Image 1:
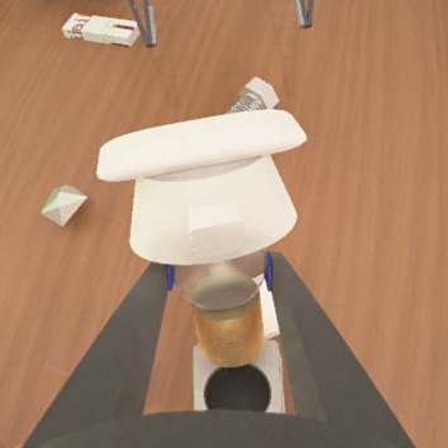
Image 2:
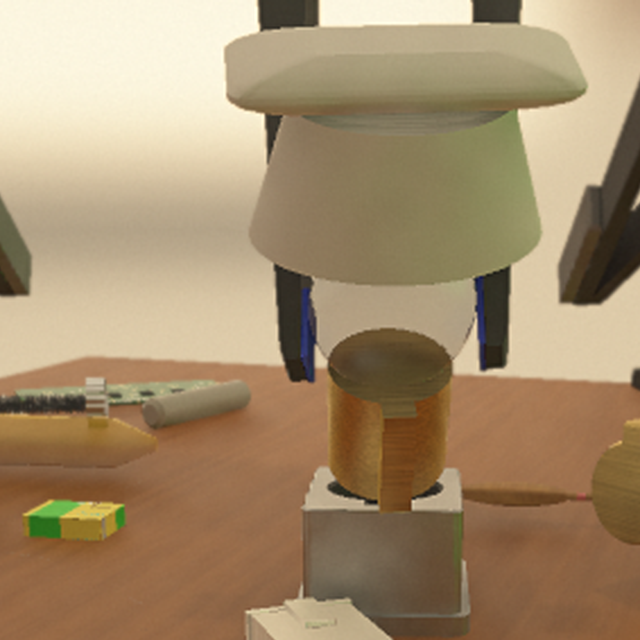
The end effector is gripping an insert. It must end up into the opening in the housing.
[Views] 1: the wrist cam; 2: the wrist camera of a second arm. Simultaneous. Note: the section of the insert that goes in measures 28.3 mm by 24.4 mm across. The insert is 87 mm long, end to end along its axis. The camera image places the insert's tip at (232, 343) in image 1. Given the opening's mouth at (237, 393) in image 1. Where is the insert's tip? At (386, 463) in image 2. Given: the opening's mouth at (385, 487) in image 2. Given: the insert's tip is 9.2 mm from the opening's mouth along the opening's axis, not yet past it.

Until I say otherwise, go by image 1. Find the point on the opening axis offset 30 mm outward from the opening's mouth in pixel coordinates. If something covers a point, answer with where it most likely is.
(233, 380)

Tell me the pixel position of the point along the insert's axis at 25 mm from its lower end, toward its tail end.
(224, 294)

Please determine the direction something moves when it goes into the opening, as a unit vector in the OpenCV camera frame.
[0.09, 0.38, 0.92]

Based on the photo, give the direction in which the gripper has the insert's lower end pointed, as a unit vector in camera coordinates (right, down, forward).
[0.14, 0.77, 0.63]

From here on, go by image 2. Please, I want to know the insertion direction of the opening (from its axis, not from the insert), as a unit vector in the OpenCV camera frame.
[0.00, 0.94, 0.34]

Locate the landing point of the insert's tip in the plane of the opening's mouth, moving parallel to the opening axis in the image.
(385, 506)

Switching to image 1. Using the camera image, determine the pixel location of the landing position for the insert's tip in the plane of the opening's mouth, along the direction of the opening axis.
(233, 349)

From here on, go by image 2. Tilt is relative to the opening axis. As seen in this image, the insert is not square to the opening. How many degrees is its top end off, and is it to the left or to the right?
2 degrees, to the right

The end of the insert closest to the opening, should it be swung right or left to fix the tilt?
It should be swung right.

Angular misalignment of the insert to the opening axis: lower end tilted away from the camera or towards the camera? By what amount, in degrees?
Away, 28°

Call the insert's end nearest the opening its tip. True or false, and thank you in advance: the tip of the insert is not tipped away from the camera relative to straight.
False

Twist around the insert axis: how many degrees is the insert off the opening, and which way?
9°, counterclockwise

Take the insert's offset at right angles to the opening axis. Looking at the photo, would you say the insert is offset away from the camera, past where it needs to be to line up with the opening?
No

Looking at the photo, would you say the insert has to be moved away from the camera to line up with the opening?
Yes

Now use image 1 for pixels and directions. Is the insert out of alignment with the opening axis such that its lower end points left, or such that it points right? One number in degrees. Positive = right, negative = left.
+3

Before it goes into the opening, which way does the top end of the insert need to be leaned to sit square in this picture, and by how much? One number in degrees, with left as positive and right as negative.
-3°

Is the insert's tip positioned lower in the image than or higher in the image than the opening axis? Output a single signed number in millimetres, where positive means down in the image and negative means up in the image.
-17.6
